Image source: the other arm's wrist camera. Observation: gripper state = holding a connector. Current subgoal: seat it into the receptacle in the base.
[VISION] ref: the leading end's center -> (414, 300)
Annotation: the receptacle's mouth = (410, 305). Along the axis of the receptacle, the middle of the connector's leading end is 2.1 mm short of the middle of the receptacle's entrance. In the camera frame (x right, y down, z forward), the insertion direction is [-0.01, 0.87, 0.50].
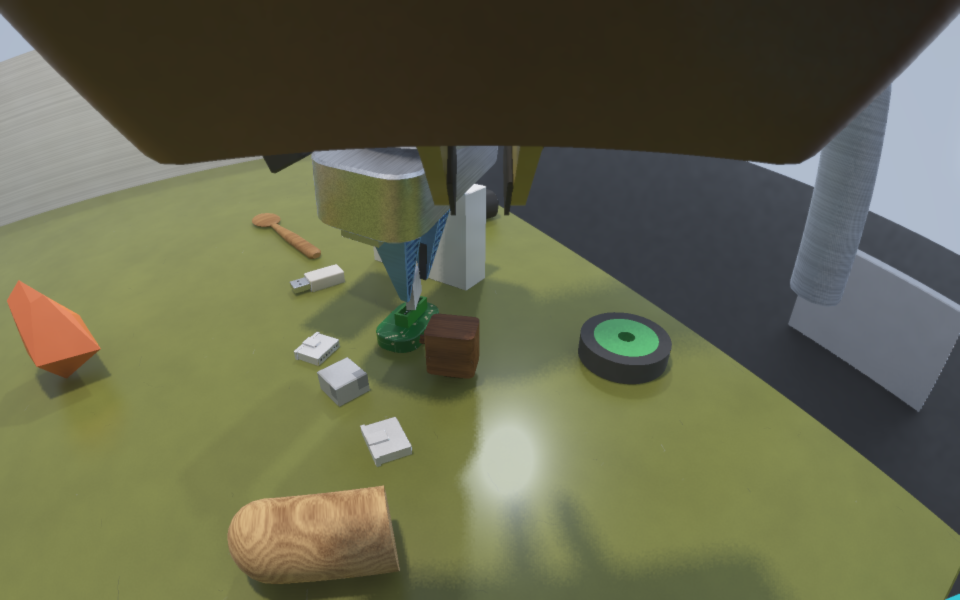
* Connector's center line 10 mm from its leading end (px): (412, 285)
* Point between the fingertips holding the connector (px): (414, 288)
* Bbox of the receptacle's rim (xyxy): [397, 296, 423, 315]
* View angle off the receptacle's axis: 60°
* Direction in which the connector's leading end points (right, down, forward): [0.01, 0.83, 0.55]
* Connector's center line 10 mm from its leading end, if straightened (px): (413, 285)
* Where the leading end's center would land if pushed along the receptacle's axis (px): (414, 303)
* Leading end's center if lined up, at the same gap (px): (410, 302)
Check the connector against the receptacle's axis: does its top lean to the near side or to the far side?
Near side
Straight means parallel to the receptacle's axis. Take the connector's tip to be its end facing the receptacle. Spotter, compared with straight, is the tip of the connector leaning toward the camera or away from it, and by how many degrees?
Away from the camera, 3°
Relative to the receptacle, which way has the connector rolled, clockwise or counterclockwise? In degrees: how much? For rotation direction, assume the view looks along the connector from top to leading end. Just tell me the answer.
Counterclockwise, 17°
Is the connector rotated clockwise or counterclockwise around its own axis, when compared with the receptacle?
Counterclockwise
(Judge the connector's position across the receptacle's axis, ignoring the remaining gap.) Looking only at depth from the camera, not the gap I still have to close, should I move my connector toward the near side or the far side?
Toward the near side.
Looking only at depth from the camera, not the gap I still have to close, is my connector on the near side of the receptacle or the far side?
It's on the far side.
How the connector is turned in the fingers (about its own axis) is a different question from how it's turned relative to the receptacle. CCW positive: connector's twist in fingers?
+17°
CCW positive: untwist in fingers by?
-17°
